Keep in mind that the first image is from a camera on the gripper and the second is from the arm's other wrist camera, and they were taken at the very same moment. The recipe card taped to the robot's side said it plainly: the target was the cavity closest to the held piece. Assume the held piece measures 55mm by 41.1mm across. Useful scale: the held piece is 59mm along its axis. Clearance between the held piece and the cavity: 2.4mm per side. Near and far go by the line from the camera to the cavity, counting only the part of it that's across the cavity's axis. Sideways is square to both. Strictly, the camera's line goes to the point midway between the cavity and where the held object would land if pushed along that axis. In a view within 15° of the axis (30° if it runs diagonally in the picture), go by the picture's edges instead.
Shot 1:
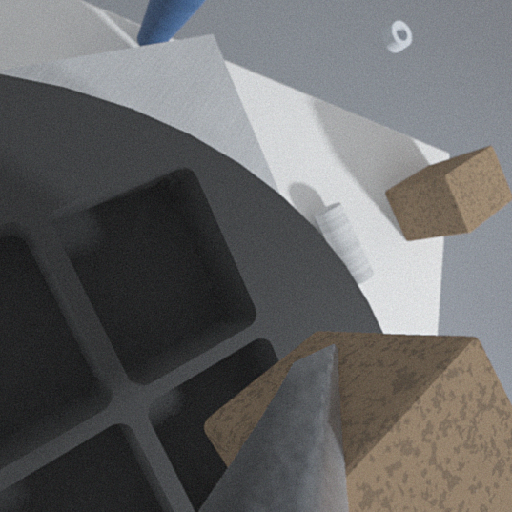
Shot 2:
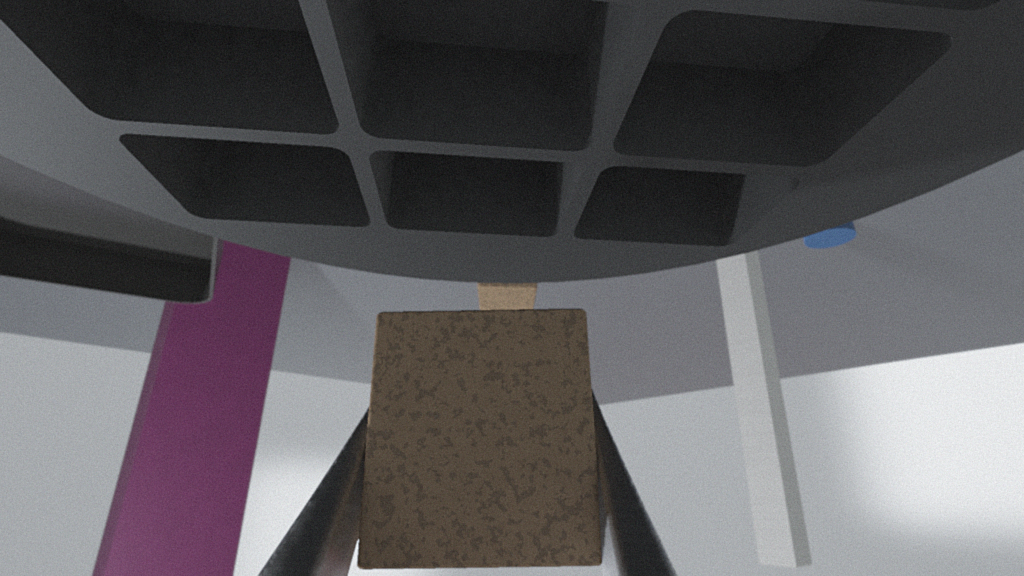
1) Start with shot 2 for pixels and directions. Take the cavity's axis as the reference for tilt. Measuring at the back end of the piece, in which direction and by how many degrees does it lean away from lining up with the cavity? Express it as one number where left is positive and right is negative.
-2°
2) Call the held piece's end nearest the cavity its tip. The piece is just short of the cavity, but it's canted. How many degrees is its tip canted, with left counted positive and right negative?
+2°
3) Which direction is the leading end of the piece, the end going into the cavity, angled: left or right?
left
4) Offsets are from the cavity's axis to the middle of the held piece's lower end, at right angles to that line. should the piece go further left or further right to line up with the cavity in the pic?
further left
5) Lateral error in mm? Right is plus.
4.5 mm
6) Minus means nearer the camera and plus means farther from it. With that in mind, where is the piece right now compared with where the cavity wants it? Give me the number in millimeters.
+4.9 mm
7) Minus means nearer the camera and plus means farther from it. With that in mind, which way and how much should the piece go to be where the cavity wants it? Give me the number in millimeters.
-4.9 mm
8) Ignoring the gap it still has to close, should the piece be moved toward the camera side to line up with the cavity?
Yes
